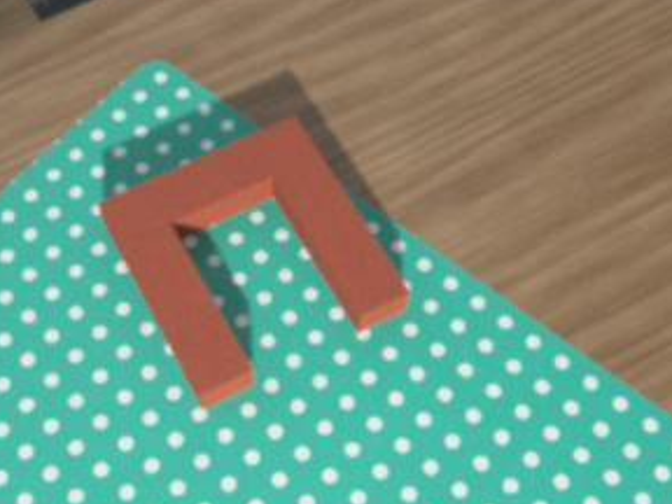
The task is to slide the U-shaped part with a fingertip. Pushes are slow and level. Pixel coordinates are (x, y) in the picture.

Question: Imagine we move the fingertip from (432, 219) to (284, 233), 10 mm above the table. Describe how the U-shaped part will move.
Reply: It slides along with almost no turn.
